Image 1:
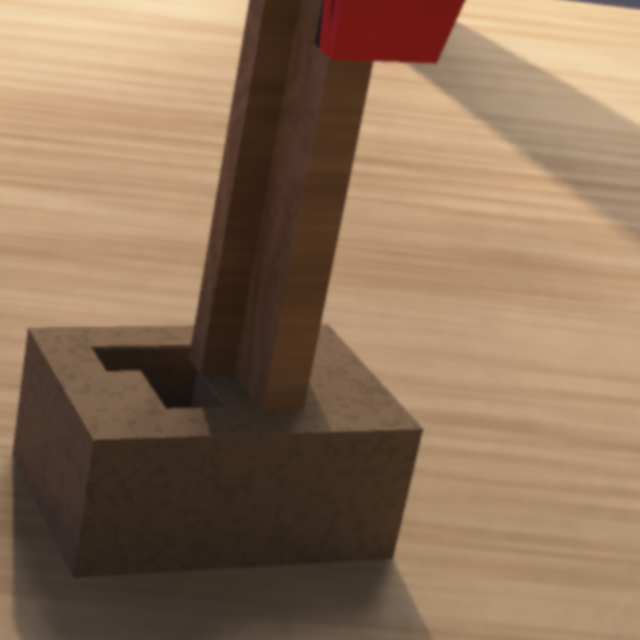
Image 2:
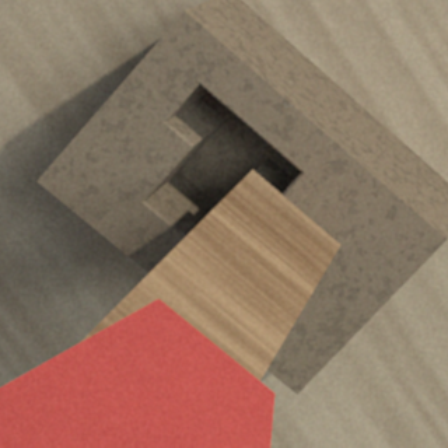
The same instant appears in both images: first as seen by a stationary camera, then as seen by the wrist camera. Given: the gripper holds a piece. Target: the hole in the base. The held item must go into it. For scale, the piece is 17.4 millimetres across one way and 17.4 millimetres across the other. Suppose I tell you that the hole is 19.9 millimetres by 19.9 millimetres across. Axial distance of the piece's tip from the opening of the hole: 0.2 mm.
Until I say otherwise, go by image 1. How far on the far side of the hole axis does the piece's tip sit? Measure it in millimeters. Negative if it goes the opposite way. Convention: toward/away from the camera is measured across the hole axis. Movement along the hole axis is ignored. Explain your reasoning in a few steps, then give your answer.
Image 1: tip at (261, 383), hole at (174, 375)
Image 2: tip at (260, 246), hole at (208, 175)
Let g be the gap along the axis, d the offset away from image 1's camera, and s the offset to the right in image 1
s ≈ 13.2 mm
In image 1 it looks 1.0 mm out along the axis: 0.9 g + 0.44 d - 0.01 s = 1.0
In image 2 it looks 2.0 mm out along the axis: 0.41 g - 0.86 d + 0.3 s = 2.0
Solving: g = 0.1 mm, d = 2.3 mm
Answer: 2.3
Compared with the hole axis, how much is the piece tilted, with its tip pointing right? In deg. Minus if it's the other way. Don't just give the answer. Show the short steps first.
Tip at (261, 383)
50 mm back along its center line: (321, 66)
If it were straight, that would be at (321, 66)
The difference has a component of 0.0 px left
At about 7.19 px/mm, that's 0.0 / 7.19 = 0.0 mm
Its back end leans asin(0.0 / 50) = 0° that way
Answer: 0
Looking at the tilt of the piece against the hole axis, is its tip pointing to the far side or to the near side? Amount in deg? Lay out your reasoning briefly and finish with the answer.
If it were straight, the piece would be seen about 64° from end-on
It's seen about 64° from end-on
Its back end leans 64 - 64 = 0°
Answer: 0 degrees
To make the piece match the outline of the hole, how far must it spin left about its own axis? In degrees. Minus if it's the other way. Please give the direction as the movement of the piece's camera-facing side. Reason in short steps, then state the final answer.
Across its tip, its midline runs from (207, 384) to (314, 382)
Matched to the hole, that would run from (207, 384) to (314, 382)
So it's rolled about 0°
Answer: 0
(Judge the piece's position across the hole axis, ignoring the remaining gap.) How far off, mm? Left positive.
-13.2 mm
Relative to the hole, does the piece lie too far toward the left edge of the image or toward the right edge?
It lies too far toward the right edge.
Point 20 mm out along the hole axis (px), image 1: (194, 253)
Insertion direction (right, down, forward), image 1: [-0.14, 0.90, 0.41]
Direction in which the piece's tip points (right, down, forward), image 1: [-0.14, 0.90, 0.41]
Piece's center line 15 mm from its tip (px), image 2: (231, 284)
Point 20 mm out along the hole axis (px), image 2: (161, 218)
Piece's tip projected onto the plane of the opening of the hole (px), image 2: (260, 246)
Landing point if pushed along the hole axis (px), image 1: (261, 384)
